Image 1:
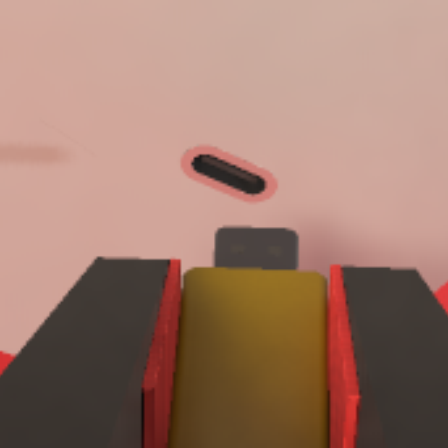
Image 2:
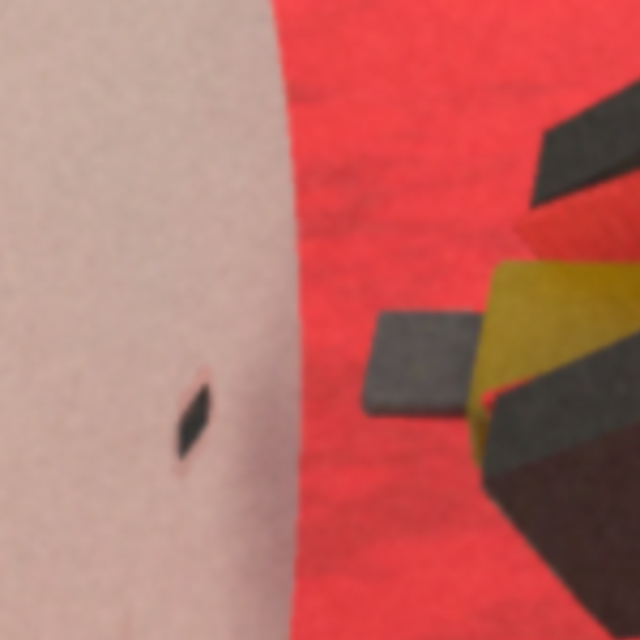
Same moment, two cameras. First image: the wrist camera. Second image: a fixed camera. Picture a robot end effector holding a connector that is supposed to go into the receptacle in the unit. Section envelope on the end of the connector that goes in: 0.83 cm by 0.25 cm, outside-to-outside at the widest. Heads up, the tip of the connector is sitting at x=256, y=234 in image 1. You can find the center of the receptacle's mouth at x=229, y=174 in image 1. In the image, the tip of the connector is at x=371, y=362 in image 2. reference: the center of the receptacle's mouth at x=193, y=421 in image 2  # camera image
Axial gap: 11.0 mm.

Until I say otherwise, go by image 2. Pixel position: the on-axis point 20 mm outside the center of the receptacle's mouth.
x=514, y=431

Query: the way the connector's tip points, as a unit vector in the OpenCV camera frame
[-0.97, -0.04, 0.22]

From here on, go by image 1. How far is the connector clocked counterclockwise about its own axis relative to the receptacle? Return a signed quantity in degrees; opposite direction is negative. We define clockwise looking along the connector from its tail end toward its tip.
28.3

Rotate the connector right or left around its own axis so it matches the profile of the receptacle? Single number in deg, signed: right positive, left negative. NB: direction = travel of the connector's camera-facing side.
28.3

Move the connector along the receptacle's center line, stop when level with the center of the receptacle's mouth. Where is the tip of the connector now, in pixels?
x=259, y=159

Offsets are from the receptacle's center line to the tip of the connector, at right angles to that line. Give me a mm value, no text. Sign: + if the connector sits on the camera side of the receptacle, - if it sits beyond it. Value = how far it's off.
2.3

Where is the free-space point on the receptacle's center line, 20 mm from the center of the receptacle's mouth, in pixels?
x=220, y=316

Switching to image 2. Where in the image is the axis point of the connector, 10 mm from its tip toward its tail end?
x=533, y=366

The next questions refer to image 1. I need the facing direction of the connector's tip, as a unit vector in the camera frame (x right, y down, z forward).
[0.05, -0.79, 0.62]

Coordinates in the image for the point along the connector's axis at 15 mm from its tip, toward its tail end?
x=252, y=352

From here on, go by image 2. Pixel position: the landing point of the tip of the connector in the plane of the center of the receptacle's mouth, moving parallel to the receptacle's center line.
x=197, y=358
